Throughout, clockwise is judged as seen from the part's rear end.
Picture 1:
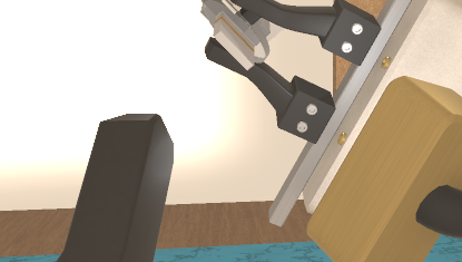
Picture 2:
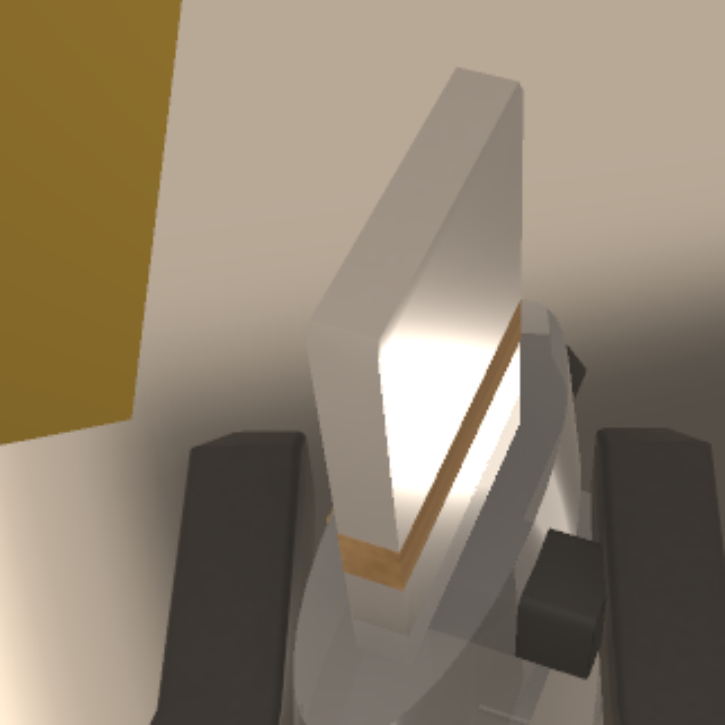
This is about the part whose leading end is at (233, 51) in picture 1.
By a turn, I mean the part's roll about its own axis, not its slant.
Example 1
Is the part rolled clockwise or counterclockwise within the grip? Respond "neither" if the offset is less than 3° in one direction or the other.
Counterclockwise

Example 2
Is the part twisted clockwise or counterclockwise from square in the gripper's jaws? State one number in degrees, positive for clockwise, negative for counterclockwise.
-21
